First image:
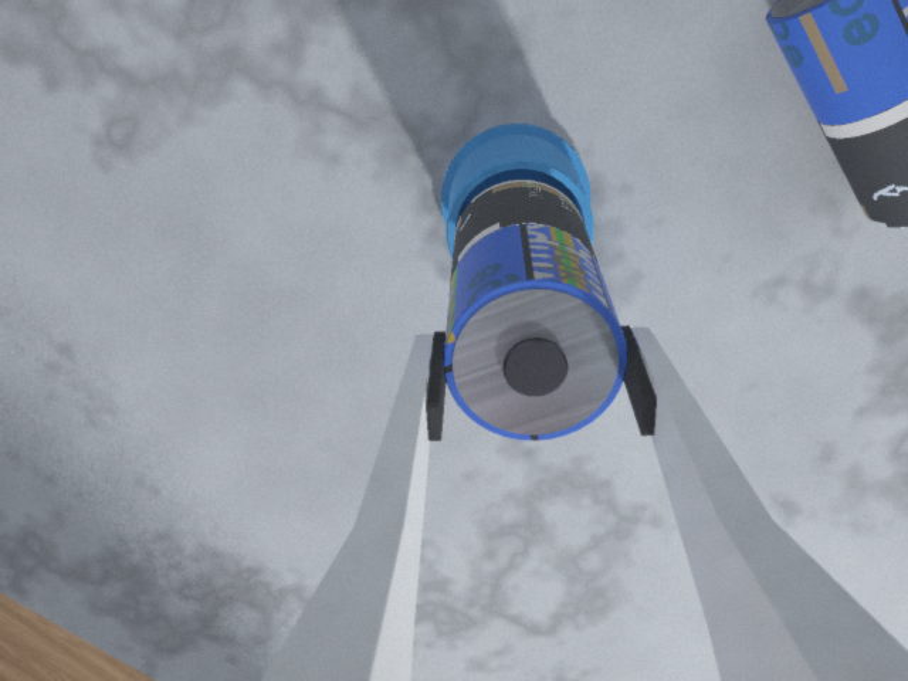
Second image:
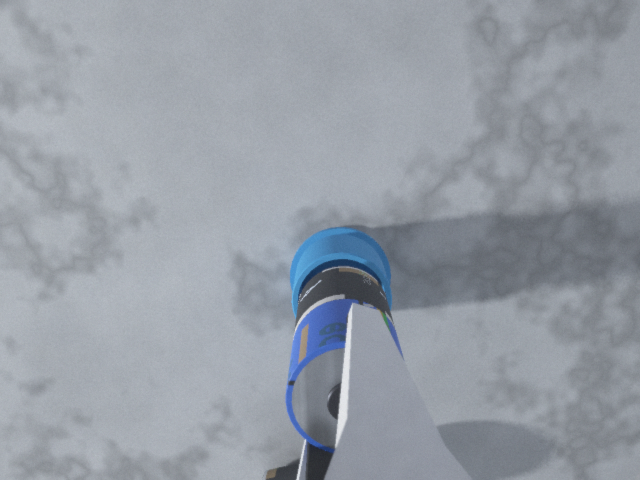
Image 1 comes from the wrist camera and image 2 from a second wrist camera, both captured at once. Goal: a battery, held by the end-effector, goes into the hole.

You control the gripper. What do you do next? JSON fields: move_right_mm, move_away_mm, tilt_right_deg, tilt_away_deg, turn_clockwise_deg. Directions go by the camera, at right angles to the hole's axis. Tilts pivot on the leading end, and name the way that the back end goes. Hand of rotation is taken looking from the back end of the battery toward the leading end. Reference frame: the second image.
{"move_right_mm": -0.1, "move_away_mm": 0.2, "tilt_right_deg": 0, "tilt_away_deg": 0, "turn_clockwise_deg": 0}
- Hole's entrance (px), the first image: (519, 233)
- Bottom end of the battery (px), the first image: (519, 244)
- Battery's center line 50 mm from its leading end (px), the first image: (535, 365)
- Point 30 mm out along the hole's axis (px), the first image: (527, 291)
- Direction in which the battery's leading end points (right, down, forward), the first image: [0.03, -0.45, 0.89]
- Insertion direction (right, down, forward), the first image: [0.03, -0.45, 0.89]
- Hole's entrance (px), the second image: (341, 301)
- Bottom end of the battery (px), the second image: (342, 308)
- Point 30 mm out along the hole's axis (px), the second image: (344, 344)
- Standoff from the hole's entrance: 6.7 mm
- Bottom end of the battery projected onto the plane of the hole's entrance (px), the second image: (342, 300)
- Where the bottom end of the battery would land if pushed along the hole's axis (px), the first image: (518, 233)
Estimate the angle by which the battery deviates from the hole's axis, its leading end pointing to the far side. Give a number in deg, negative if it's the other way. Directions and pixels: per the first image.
0.0
